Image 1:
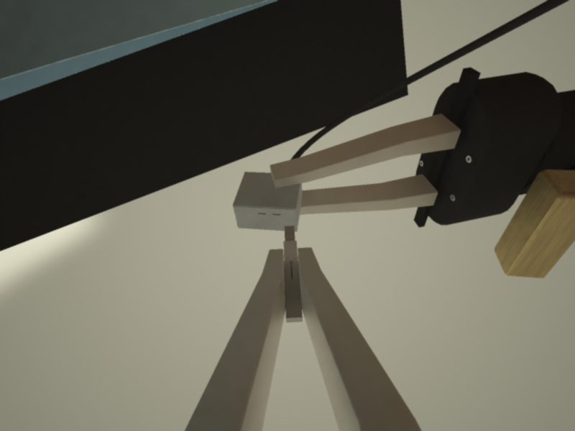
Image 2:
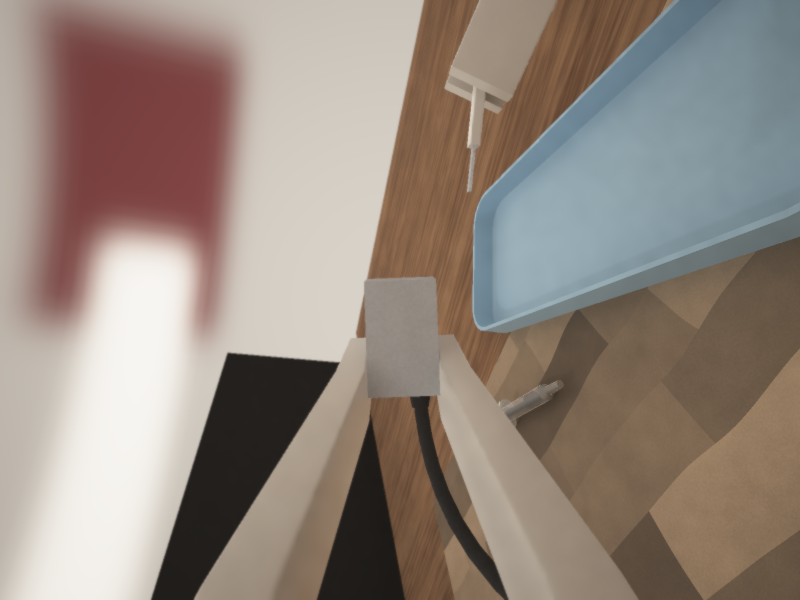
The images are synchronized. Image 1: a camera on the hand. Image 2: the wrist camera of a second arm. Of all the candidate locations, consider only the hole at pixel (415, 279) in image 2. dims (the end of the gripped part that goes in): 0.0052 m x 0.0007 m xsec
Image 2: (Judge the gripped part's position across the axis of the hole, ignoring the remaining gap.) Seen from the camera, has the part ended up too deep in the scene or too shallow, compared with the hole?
Too shallow
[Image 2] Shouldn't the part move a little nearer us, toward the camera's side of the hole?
No
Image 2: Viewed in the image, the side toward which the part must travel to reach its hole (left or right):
Left
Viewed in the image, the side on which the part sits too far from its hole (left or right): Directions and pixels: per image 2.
Right
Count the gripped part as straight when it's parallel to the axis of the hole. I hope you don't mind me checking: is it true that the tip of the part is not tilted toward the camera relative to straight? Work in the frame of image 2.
Yes
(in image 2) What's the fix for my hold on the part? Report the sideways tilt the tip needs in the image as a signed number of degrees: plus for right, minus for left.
7°
